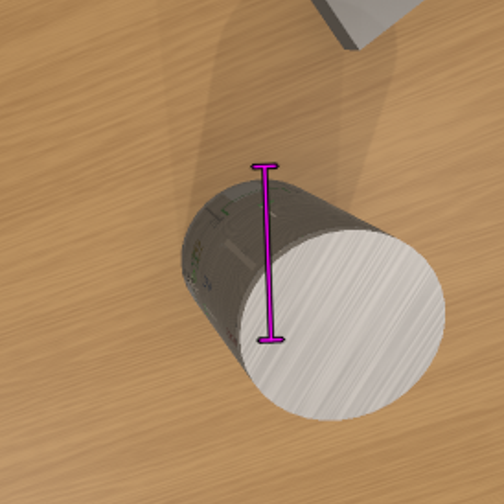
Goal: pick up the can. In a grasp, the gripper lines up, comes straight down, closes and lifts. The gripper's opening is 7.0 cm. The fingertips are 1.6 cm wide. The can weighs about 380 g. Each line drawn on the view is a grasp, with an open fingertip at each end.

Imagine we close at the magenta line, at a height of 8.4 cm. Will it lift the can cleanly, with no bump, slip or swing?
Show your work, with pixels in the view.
Open fingertips: (264, 166) and (271, 340)
Way in: a finger hits the can at (307, 371).
Answer: No
